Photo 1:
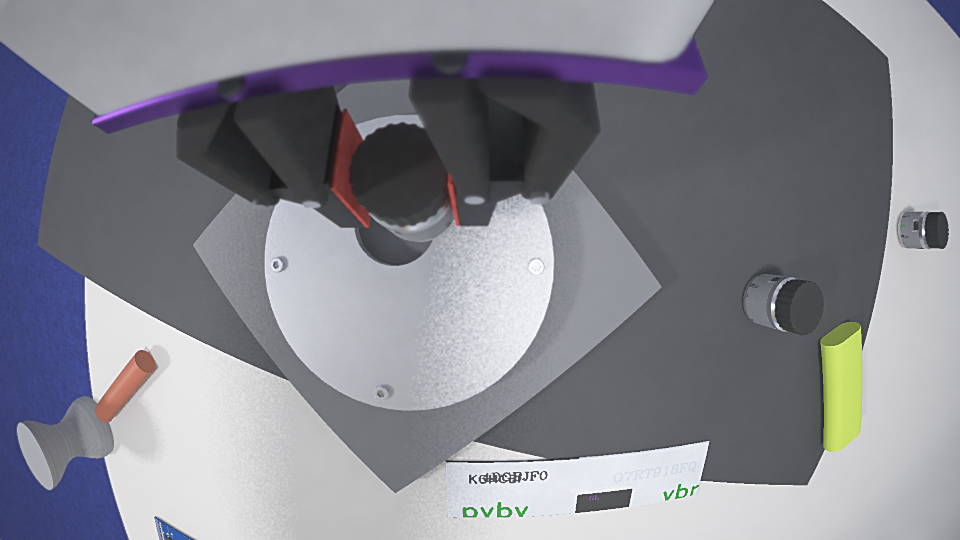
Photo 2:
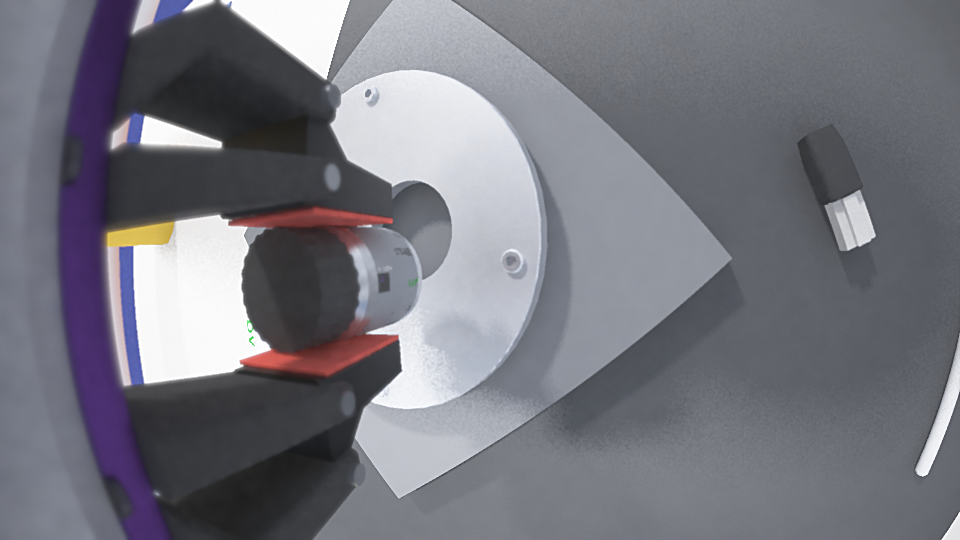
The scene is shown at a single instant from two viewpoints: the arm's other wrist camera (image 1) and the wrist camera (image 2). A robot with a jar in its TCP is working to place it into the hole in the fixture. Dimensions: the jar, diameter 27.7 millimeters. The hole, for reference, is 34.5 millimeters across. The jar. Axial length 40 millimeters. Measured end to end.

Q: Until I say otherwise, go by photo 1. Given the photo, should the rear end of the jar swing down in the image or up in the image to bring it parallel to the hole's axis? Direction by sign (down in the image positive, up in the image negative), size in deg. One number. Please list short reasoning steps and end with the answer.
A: Leading end at [420, 204]
30 mm back along its center line: [404, 180]
If it were straight, that would be at [403, 193]
The difference has a component of 13.5 px up in the image
At about 3.53 px/mm, that's 13.5 / 3.53 = 3.8 mm
Its rear end leans asin(3.8 / 30) = 7° that way, so its leading end points down in the image
Final answer: +7
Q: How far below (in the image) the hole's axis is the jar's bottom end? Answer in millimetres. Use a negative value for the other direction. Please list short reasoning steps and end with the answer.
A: Leading end at [420, 204], hole at [394, 223]
Gap along the axis ≈ 20.4 mm
Pushed straight in, it lands at [427, 209]
Its miss has a component of 14.2 px up in the image
Scale that way ≈ 2.46 px/mm
Offset = 14.2 / 2.46 = 5.8 mm
Final answer: -5.8
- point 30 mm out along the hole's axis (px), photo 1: [375, 219]
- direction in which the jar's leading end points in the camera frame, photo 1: [0.00, 0.06, 1.00]
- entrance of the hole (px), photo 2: [408, 231]
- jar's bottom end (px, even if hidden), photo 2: [383, 276]
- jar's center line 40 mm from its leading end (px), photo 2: [278, 290]
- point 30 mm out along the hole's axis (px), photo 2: [343, 229]
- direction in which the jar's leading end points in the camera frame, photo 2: [0.34, -0.06, 0.94]
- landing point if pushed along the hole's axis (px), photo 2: [424, 271]
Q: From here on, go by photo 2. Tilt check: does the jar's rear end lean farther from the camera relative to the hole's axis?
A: no
